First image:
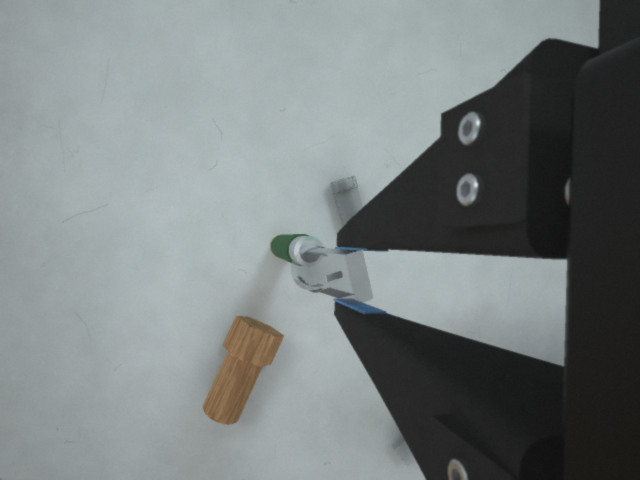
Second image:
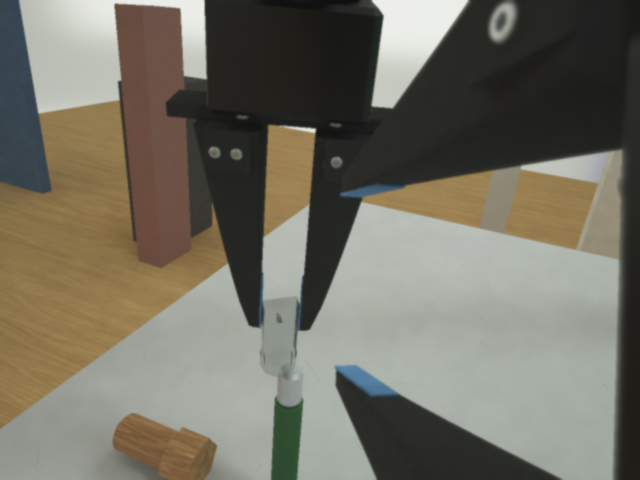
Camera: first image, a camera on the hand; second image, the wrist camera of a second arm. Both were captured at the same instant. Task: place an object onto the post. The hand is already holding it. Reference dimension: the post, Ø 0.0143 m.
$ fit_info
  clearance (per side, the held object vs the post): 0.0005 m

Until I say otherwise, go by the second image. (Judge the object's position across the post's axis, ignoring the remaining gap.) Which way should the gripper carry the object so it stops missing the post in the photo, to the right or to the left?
It should carry it to the right.

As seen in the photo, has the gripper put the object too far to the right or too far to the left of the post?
It has put it too far to the left.

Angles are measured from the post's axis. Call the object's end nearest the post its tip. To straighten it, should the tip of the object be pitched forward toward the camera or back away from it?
The tip should be pitched forward toward the camera.

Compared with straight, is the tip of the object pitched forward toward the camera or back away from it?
The tip is pitched back away from the camera.

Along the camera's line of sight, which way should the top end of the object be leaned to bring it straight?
Away from the camera
